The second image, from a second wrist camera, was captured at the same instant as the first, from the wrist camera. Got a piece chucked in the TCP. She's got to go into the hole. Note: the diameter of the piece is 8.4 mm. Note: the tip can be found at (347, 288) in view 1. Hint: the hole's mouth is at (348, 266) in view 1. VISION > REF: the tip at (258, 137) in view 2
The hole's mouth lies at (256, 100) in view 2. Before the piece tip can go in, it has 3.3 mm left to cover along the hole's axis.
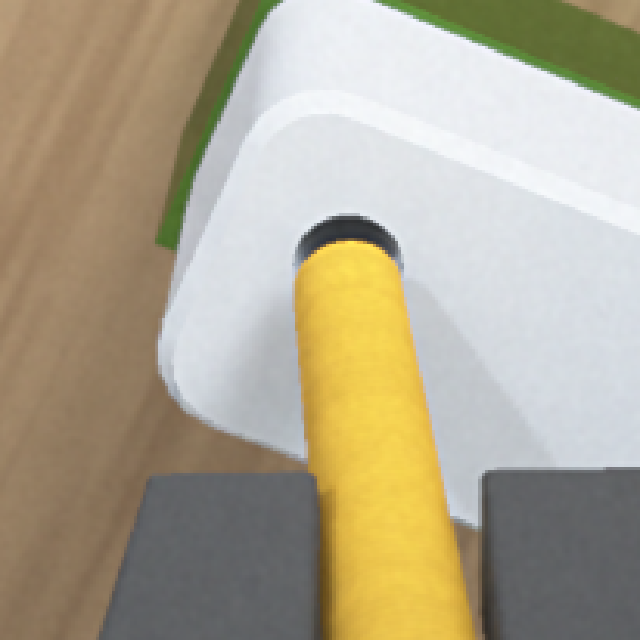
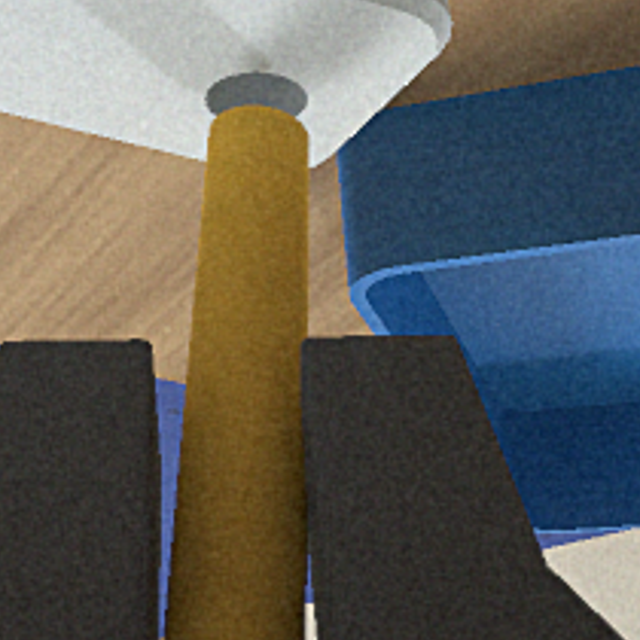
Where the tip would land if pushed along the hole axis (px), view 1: (346, 265)
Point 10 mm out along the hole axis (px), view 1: (350, 343)
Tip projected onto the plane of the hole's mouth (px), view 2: (257, 100)
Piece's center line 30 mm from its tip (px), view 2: (237, 571)
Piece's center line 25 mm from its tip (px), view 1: (390, 583)
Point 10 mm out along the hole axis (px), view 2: (260, 219)

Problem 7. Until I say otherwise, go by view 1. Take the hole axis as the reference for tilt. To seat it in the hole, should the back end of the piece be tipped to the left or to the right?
left

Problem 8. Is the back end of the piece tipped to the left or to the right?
right

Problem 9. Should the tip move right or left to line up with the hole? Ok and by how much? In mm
0 mm

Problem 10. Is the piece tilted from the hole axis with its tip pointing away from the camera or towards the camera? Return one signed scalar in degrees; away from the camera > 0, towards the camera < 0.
-7

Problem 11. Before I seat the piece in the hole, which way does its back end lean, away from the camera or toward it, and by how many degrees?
Away from the camera, by 7 degrees.

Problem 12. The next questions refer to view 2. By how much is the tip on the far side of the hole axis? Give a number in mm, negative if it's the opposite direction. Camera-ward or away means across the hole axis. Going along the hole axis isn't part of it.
0
